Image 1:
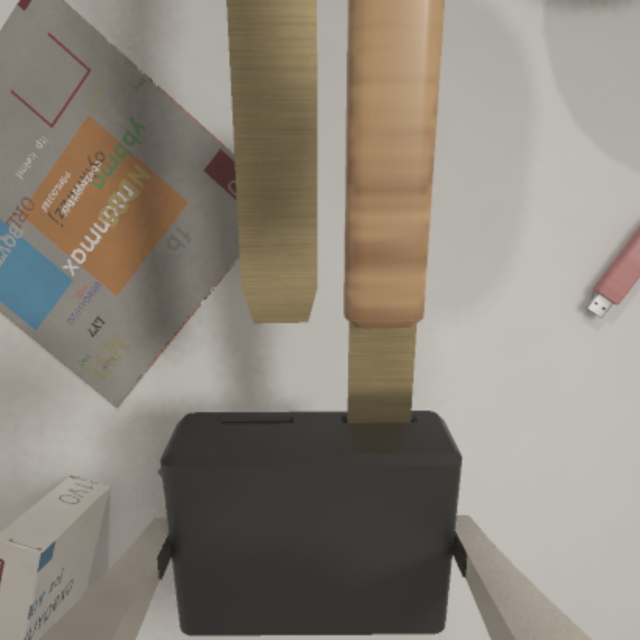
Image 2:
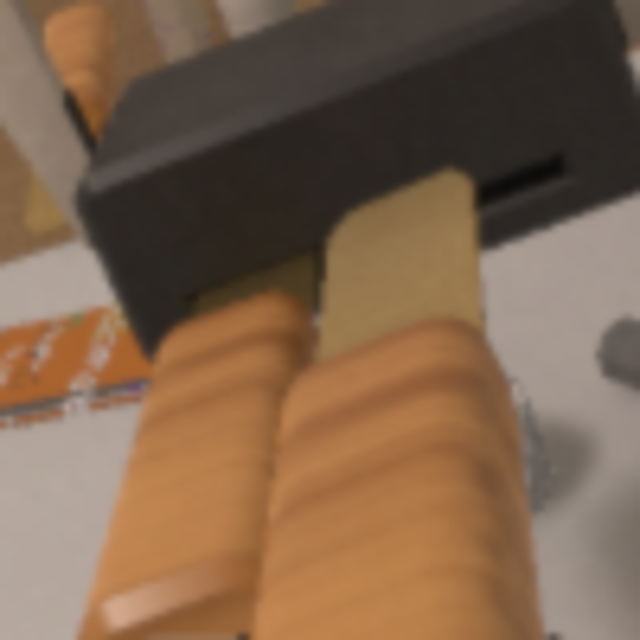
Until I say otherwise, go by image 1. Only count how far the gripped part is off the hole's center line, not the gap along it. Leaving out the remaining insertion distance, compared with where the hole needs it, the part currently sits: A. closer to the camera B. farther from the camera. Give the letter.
A
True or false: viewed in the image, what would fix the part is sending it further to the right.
False
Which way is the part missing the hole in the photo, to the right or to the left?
It's missing it to the right.
